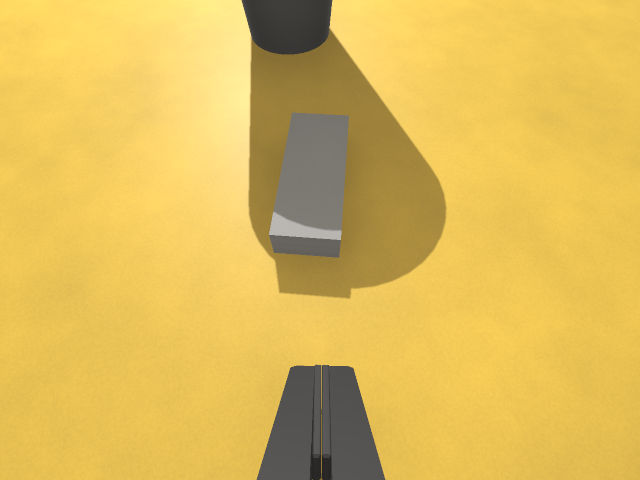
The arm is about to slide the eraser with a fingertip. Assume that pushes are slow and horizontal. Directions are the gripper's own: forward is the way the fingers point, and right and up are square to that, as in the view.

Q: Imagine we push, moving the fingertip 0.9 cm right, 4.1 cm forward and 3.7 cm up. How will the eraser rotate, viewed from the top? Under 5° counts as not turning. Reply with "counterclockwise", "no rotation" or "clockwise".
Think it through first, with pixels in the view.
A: The push goes from [321, 374] to [347, 211].
In the view, it goes mostly up.
The center of mass is at [313, 179].
The push's line passes right of the center of mass.
Pushing up, right of the center of mass, turns it counterclockwise.
Answer: counterclockwise

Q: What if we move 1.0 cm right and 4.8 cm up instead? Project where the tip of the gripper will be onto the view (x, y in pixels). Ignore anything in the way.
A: [365, 205]
